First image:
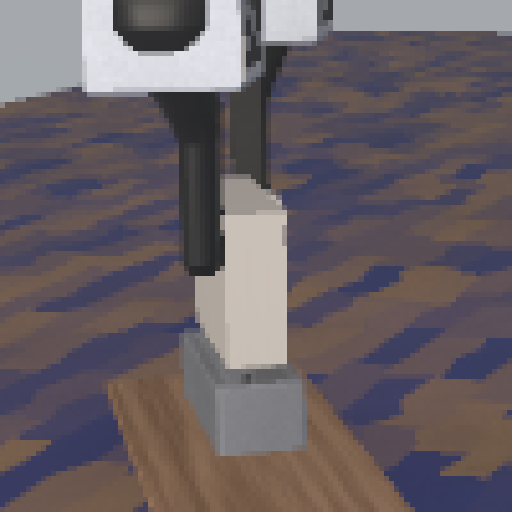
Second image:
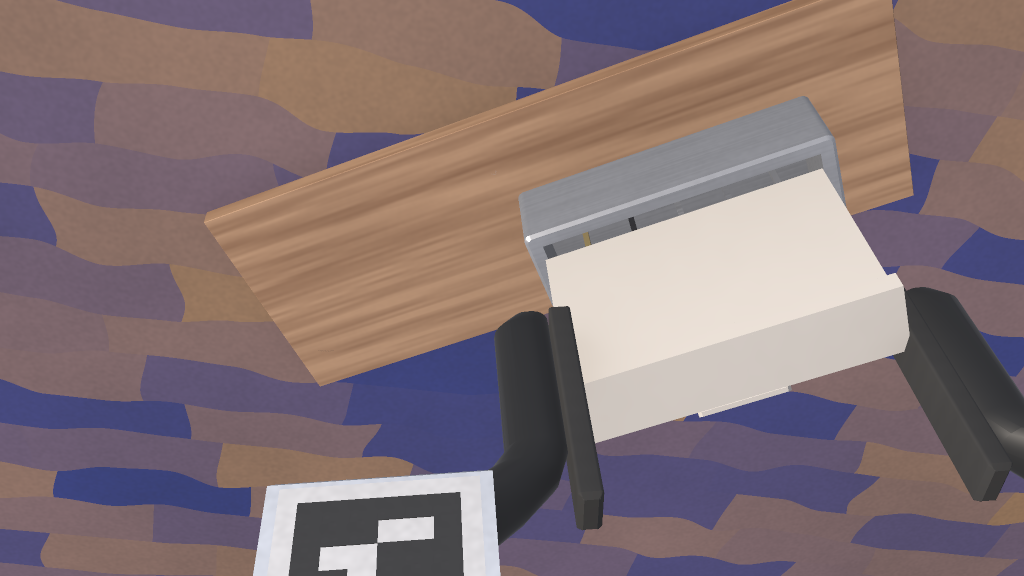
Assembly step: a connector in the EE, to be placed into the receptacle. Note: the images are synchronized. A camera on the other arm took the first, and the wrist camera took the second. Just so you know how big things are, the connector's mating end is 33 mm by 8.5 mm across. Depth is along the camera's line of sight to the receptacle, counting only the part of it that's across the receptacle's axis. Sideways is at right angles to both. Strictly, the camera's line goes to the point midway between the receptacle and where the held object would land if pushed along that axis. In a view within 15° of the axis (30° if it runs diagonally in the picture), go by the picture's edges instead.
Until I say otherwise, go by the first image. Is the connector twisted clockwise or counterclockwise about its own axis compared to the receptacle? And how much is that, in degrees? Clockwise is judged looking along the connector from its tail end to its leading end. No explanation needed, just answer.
0 degrees
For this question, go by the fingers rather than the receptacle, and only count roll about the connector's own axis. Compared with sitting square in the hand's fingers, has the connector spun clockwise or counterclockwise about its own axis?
counterclockwise
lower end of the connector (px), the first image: [239, 342]
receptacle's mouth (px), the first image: [239, 354]
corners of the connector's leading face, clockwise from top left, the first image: [196, 320], [250, 316], [288, 365], [228, 370]
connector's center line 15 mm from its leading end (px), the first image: [237, 241]
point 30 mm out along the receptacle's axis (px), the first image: [233, 152]
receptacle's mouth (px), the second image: [687, 230]
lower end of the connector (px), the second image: [688, 241]
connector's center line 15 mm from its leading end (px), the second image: [719, 325]
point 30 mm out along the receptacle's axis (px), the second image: [754, 413]
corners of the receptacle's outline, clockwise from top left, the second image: [542, 246], [820, 153], [831, 214], [566, 300]
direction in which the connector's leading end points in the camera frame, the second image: [-0.08, -0.63, 0.77]
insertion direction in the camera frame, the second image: [-0.07, -0.63, 0.78]
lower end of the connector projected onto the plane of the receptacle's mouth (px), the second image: [685, 231]
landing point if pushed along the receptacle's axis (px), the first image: [240, 354]
